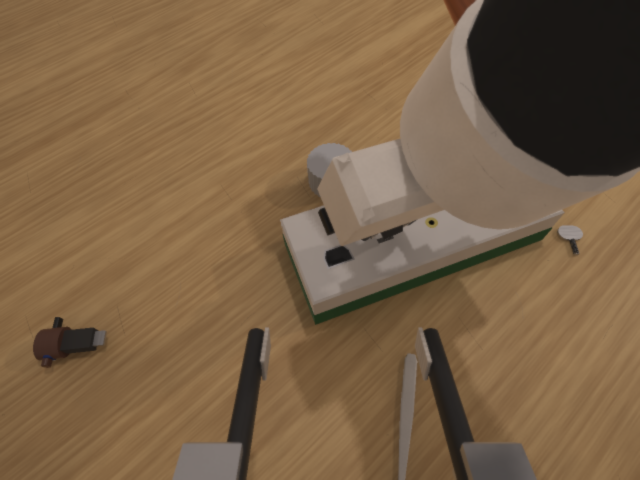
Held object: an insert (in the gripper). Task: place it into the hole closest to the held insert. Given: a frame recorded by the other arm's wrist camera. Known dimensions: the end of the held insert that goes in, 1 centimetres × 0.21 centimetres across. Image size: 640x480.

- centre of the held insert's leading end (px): (391, 235)
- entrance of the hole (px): (385, 238)
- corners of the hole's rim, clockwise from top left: (376, 239), (391, 234), (394, 238), (378, 243)
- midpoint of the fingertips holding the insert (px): (384, 225)
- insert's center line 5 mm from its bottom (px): (390, 231)
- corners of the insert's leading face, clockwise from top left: (383, 237), (396, 231), (398, 233), (385, 239)
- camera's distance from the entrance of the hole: 27.2 cm
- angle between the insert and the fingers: 25°
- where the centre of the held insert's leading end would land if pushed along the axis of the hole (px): (390, 237)
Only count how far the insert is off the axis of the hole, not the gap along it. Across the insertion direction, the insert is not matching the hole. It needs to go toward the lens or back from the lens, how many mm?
Toward the lens, 2.2 mm.
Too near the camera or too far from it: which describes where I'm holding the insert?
Too far from it.
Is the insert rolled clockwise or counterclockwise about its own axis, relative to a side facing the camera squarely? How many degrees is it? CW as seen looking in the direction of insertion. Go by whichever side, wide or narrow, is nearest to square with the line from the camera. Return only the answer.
23° counterclockwise
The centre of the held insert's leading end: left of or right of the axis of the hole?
right
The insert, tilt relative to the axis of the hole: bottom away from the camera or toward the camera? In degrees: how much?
5° away
